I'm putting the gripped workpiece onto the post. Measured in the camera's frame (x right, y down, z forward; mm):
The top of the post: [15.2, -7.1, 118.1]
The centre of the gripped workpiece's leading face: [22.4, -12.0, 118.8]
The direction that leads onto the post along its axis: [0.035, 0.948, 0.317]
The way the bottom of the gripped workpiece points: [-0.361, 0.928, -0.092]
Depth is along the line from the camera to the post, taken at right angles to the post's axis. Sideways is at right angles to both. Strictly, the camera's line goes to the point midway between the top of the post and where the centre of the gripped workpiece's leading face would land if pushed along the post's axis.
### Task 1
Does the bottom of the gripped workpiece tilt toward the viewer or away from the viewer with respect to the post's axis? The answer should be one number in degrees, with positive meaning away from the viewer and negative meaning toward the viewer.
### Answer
-27.5
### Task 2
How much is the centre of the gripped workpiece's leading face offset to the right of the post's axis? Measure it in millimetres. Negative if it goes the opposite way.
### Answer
6.9
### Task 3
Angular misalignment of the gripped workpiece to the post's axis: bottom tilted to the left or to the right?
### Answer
Left
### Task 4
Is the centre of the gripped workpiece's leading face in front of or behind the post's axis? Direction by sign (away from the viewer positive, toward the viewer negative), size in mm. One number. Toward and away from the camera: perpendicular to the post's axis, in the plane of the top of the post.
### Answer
3.2
